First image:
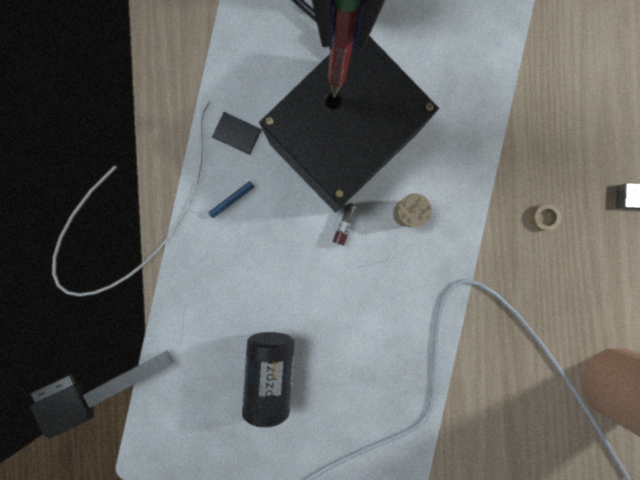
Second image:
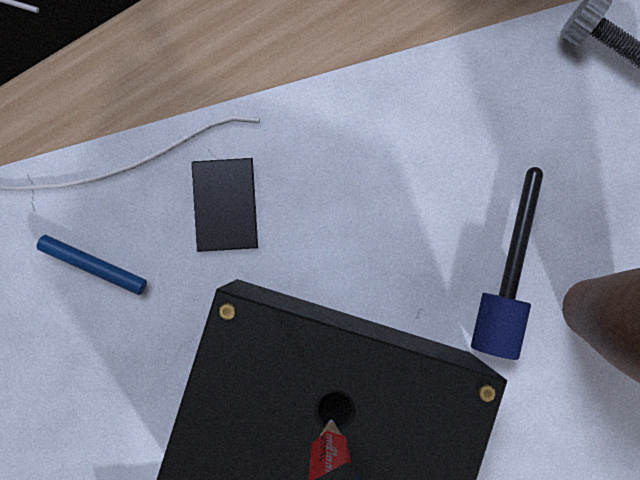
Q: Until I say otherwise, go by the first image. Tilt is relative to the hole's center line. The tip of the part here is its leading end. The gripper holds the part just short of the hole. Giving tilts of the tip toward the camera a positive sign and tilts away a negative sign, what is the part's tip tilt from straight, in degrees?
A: -2°
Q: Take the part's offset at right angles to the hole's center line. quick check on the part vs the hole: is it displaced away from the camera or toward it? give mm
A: toward the camera, 1.5 mm
